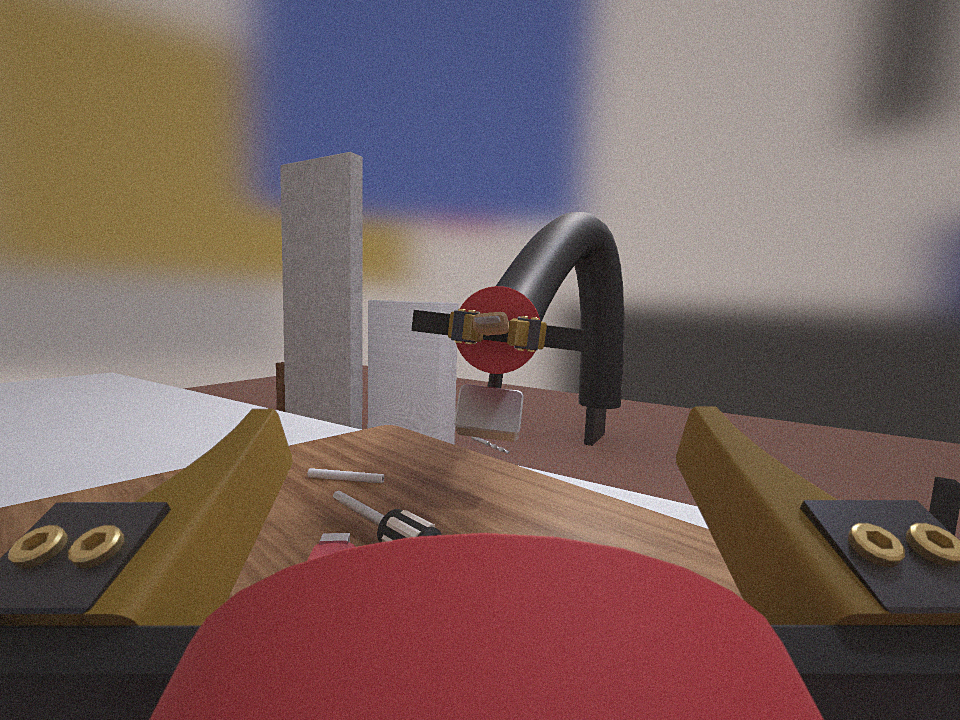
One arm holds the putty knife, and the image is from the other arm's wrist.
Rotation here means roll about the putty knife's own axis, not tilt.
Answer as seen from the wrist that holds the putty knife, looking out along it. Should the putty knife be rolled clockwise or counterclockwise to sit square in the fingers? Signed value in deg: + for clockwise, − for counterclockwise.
-12
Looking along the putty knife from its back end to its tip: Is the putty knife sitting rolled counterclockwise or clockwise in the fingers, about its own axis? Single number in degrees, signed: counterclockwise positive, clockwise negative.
-12
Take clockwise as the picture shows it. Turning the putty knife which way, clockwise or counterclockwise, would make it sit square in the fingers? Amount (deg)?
12 degrees clockwise
